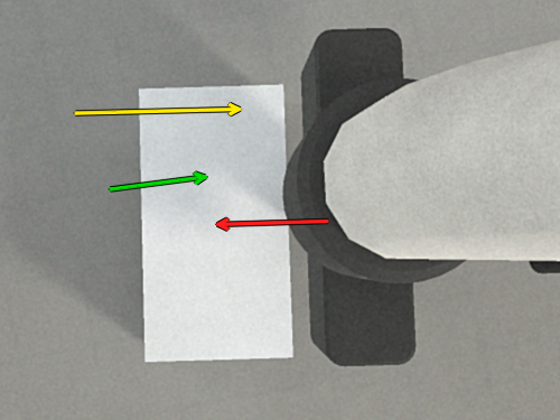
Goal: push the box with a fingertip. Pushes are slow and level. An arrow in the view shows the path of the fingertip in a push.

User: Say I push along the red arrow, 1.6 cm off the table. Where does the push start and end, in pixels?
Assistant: From (327, 221) to (218, 224)

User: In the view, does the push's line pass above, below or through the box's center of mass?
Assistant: Through it

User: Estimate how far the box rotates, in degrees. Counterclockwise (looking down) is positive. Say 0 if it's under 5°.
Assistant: 0
